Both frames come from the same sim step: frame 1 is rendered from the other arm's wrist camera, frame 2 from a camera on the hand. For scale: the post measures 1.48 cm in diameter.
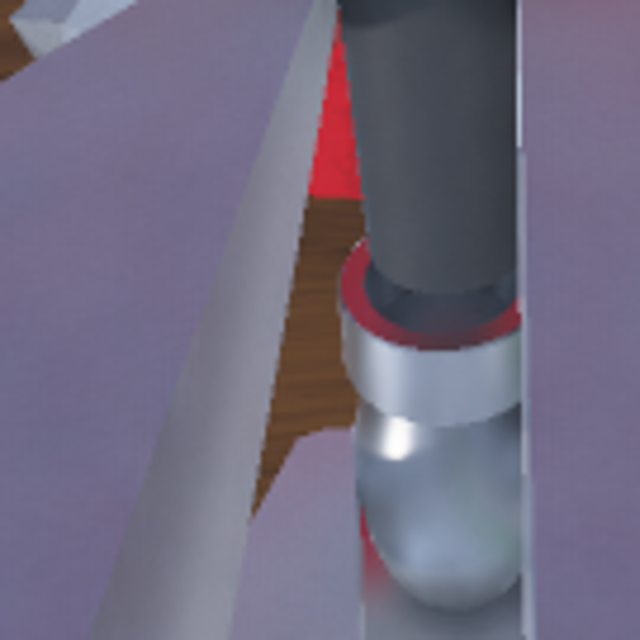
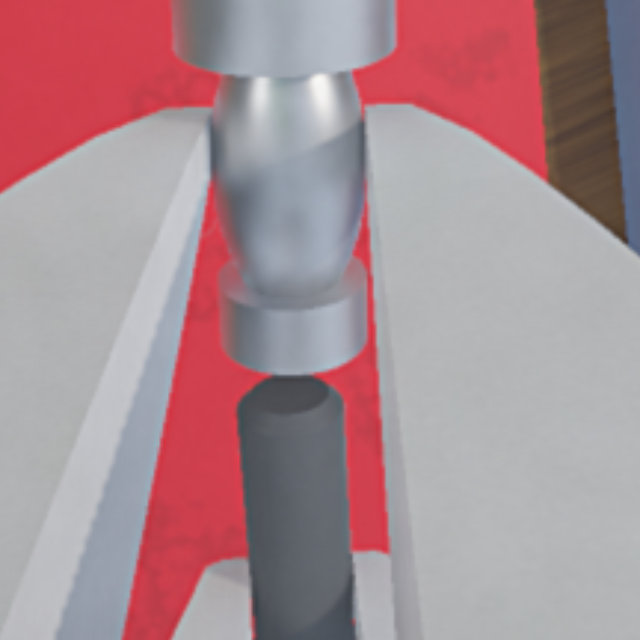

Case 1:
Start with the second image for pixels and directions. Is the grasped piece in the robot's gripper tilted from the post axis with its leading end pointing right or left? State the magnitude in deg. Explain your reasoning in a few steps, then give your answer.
Leading end at [294, 337]
30 mm back along its center line: [287, 130]
If it were straight, that would be at [281, 129]
The difference has a component of 6.5 px right
At about 7.83 px/mm, that's 6.5 / 7.83 = 0.8 mm
Its rear end leans asin(0.8 / 30) = 2° that way, so its leading end points left
=> left, 2°
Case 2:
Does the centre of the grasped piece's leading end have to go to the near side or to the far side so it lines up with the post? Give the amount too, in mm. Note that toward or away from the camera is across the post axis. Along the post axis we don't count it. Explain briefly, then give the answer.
The second image: leading end at [294, 337], post at [289, 392]
The first image: leading end at [442, 277], post at [450, 253]
Let g be the gap along the axis, d the offset away from the second image's camera, and s the offset to the right in the second image
s ≈ 1.1 mm
In the second image it looks 7.3 mm out along the axis: 0.86 g + 0.52 d = 7.3
In the first image it looks 2.2 mm out along the axis: 0.73 g - 0.68 d - 0.04 s = 2.2
Solving: g = 6.4 mm, d = 3.5 mm
=> near side, 3.5 mm
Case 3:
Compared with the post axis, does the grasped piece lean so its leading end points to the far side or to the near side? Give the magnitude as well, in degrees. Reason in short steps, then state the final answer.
If it were straight, the grasped piece would be seen about 61° from end-on
It's seen about 60° from end-on
Its rear end leans 61 - 60 = 1° to the near side, so its leading end points to the far side
=> far side, 1°
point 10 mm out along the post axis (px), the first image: [457, 330]
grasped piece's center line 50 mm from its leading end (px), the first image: [461, 612]
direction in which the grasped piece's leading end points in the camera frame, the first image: [-0.02, -0.82, -0.58]
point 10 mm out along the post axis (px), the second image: [285, 326]
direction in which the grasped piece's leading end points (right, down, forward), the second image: [0.01, 0.94, 0.35]
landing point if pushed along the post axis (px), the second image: [296, 378]
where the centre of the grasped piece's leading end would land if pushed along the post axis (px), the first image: [438, 227]
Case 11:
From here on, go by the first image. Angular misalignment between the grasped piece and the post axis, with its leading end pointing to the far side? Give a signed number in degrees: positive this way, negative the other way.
1
